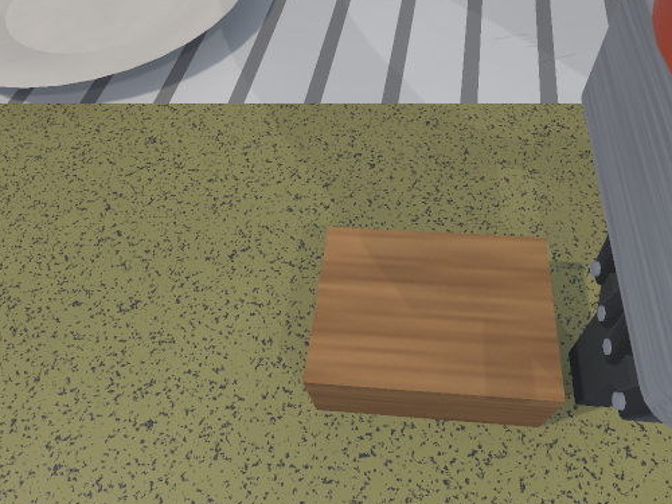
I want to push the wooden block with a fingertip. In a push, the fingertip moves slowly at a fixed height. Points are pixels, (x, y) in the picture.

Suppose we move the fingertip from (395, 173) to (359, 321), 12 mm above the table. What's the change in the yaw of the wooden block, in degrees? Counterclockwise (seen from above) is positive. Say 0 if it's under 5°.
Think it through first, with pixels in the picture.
In the picture, it goes mostly down.
The center of mass is at (430, 324). Projected to the push's height, it's at (429, 328).
The push's line passes left of the center of mass.
Pushing down, left of the center of mass, turns it counterclockwise.
Answer: 38
